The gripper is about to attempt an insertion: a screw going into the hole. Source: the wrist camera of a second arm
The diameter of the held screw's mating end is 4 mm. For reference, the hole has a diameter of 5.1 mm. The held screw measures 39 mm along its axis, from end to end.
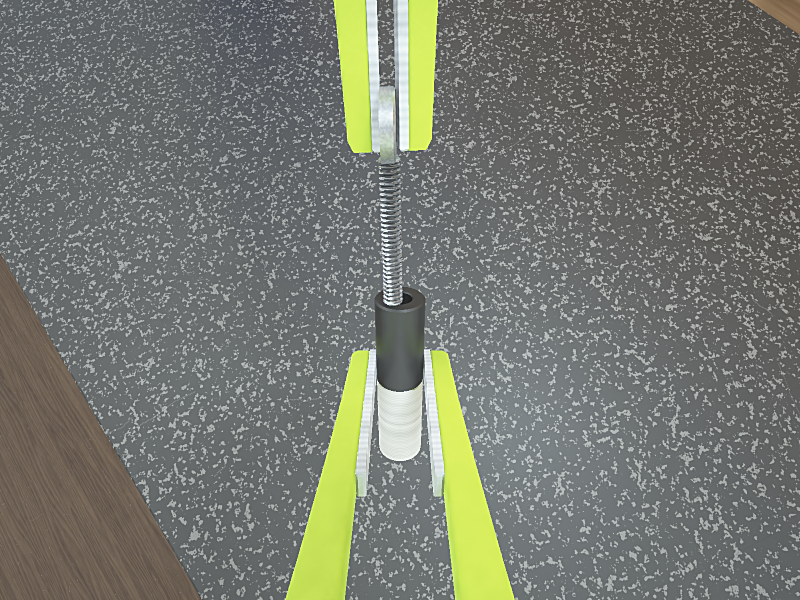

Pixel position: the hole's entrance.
[399, 297]

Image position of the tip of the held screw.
[393, 301]

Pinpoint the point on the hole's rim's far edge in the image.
[399, 291]

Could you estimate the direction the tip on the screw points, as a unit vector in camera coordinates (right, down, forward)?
[0.02, 0.87, 0.49]

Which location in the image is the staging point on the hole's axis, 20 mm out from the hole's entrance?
[399, 202]

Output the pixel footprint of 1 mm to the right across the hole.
4.8

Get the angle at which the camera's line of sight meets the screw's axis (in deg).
60.3 degrees

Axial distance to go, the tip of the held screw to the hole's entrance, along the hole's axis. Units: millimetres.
0.2 mm

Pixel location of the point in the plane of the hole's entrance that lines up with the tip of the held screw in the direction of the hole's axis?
[393, 302]

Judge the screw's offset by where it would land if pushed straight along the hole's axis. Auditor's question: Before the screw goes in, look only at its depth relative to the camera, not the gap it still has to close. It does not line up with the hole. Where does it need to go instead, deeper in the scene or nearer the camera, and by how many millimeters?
Deeper in the scene, 1.9 mm

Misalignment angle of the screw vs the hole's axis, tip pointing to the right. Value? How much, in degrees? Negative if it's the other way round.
+0.9
